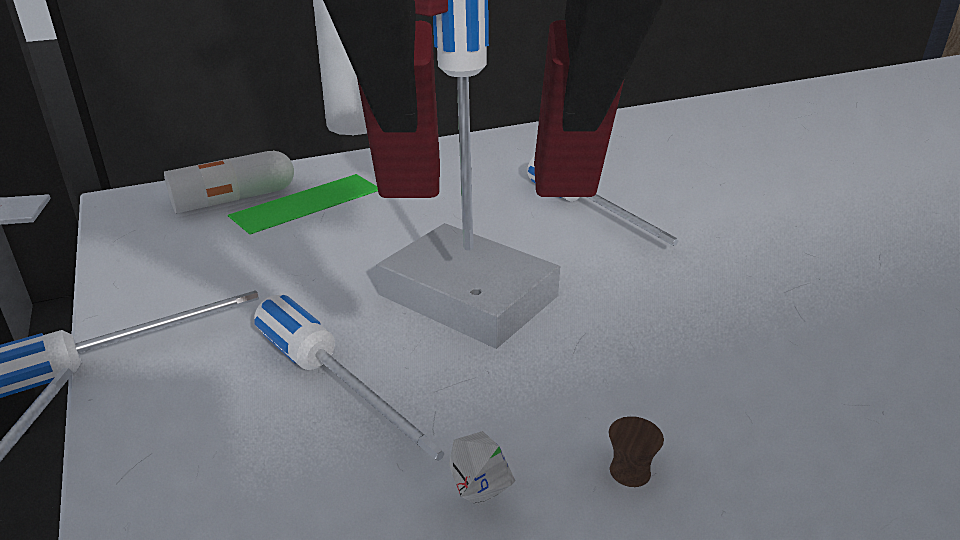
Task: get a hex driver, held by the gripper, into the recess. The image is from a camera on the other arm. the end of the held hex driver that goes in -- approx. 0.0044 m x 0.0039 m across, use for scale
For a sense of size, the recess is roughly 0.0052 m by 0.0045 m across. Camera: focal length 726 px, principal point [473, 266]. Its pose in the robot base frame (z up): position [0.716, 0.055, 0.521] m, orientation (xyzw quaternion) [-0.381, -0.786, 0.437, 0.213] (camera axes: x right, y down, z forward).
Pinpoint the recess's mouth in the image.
[475, 291]

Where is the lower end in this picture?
[468, 248]

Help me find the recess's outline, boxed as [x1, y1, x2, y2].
[470, 288, 481, 294]

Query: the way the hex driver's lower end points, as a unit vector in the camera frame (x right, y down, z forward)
[0.03, 0.86, 0.51]

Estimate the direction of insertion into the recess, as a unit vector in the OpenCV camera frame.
[0.00, 0.85, 0.53]

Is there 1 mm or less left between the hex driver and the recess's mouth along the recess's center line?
No

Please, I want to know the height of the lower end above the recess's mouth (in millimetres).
21

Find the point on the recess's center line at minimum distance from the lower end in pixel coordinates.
[475, 250]

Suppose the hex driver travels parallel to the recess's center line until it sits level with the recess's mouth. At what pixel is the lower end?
[468, 289]

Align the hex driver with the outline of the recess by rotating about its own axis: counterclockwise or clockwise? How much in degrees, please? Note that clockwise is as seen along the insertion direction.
Can't tell exactly from this view: somewhere between 19° clockwise and 23° counterclockwise. I'd look again from closer, or from another side.

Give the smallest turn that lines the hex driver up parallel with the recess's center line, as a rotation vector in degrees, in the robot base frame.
[-2, 0, 0]

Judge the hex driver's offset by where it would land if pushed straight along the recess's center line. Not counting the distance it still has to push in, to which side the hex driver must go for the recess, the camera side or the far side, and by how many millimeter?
To the camera side, 1 mm.

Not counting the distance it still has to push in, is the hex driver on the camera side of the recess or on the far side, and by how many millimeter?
On the far side, 1 mm.

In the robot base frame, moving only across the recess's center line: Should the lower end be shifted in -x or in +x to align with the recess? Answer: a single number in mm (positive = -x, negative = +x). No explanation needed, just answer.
1

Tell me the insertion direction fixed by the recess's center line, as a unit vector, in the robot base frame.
[0.00, 0.00, -1.00]

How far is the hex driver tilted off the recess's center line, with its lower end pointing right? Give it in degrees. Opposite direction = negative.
2

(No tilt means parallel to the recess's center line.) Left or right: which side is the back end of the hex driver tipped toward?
Left

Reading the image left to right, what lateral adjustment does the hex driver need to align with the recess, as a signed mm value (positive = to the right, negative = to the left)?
+3 mm

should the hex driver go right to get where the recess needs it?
yes
